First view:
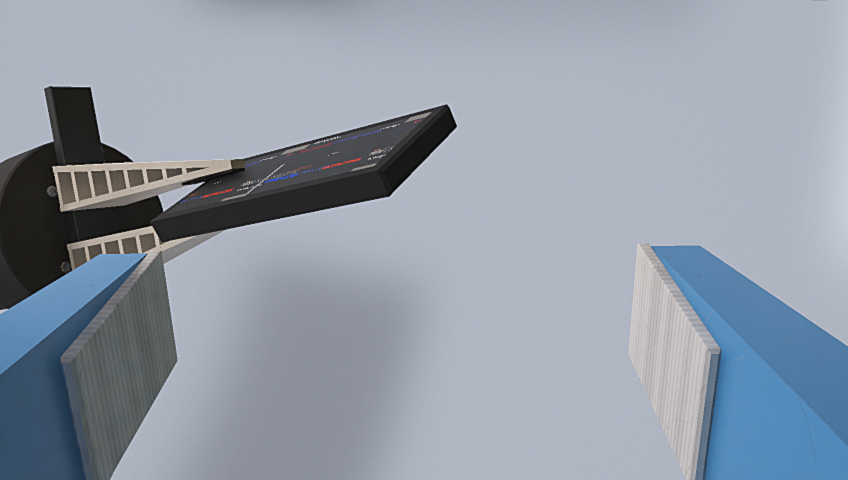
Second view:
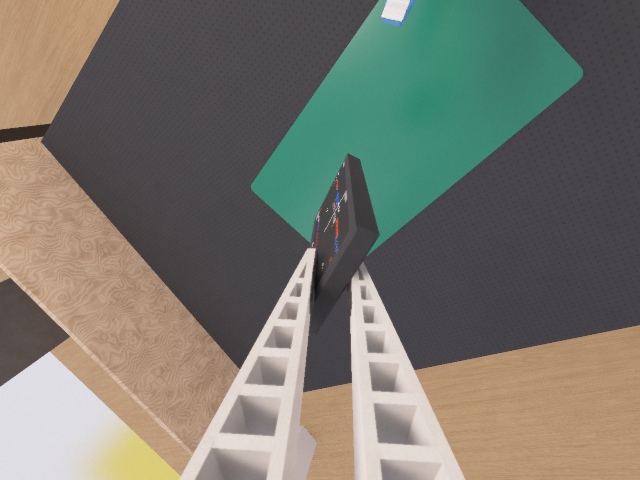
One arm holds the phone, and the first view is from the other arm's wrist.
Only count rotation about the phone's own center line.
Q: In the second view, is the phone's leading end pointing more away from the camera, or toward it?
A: away

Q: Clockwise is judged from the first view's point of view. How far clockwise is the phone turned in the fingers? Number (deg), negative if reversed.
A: -24
